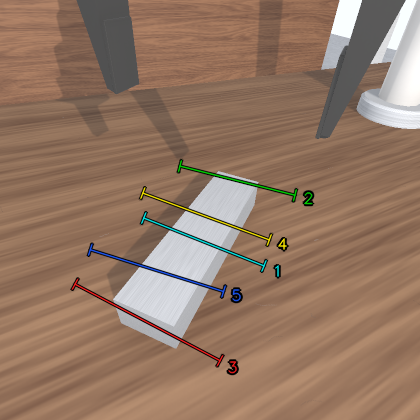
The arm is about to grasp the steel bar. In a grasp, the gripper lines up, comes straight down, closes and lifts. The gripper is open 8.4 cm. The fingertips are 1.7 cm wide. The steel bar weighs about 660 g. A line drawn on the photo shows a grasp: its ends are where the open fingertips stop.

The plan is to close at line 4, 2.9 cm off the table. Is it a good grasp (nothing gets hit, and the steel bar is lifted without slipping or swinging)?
No
